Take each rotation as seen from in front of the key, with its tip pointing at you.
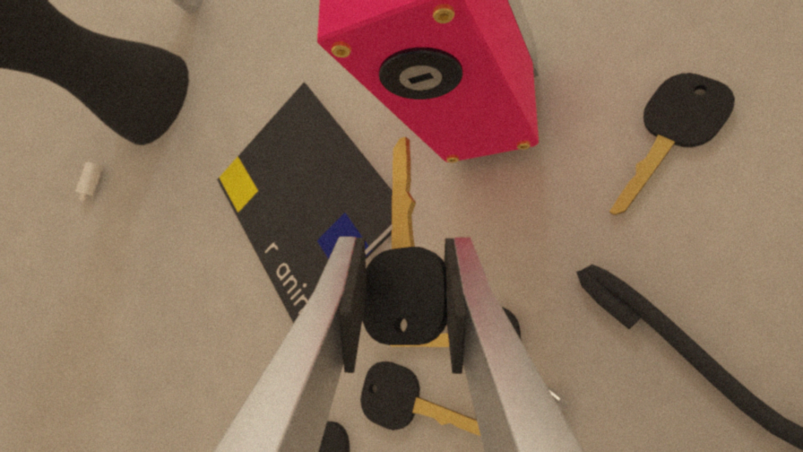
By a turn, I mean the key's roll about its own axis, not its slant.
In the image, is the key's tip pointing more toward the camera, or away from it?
Away
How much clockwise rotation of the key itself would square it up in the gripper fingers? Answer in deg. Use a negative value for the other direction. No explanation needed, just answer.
-31
